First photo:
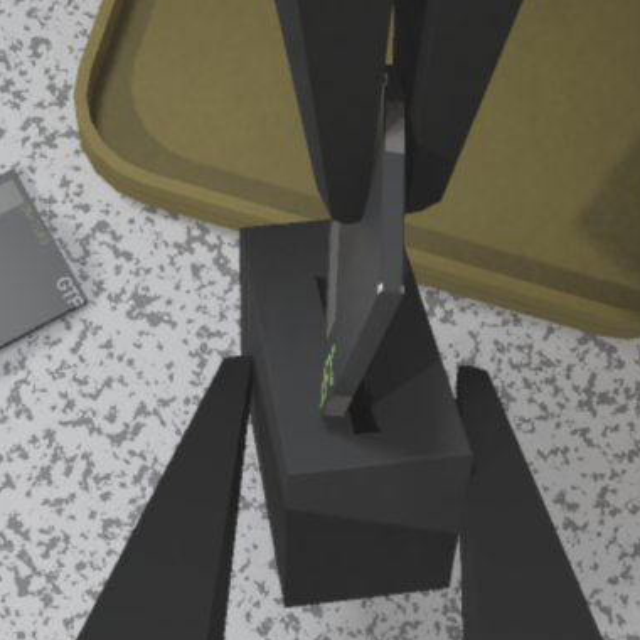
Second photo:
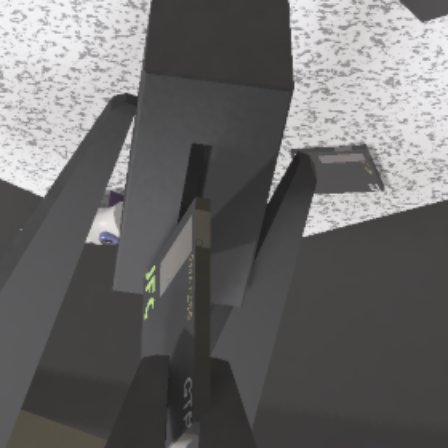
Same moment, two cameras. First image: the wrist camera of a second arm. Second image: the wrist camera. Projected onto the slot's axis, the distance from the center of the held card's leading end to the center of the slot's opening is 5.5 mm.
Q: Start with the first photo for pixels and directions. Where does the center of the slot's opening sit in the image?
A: [346, 349]
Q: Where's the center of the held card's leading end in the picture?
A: [334, 321]
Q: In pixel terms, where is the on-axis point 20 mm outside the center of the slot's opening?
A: [355, 217]
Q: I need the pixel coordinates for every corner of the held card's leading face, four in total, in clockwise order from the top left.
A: [328, 226], [346, 228], [339, 423], [320, 421]
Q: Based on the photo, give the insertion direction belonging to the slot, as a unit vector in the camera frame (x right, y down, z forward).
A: [0.00, 0.73, 0.69]
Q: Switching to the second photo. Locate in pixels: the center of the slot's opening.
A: [189, 215]
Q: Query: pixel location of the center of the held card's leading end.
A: [175, 240]
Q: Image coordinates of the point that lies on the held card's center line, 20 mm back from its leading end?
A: [172, 369]
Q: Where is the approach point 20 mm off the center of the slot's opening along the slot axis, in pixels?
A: [184, 308]
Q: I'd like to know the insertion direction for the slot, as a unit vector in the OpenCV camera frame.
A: [0.11, -0.65, 0.75]
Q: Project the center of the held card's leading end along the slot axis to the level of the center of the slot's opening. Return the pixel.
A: [176, 216]
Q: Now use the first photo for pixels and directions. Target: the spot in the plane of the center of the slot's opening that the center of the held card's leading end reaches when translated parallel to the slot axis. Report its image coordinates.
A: [332, 354]
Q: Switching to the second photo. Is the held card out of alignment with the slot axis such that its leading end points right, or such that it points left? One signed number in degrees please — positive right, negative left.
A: -2
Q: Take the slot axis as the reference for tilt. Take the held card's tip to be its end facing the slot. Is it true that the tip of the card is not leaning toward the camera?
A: No
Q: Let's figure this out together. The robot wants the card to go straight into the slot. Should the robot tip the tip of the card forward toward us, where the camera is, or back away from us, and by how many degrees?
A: Back away from us, 20 degrees.
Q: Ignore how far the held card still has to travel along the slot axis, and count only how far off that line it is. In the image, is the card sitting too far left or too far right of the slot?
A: Left
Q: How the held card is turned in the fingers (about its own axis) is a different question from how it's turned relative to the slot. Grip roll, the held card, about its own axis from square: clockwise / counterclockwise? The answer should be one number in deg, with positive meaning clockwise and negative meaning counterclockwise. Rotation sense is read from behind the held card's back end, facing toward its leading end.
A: 17
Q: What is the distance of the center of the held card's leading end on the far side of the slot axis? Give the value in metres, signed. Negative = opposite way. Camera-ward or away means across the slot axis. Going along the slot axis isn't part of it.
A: 0.0004
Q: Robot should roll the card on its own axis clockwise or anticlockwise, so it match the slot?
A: anticlockwise
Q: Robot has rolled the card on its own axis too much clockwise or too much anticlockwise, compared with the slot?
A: clockwise
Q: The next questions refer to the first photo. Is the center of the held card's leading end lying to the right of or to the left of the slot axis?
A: left
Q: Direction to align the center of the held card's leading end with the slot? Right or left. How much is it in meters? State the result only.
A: 0.0016 m right
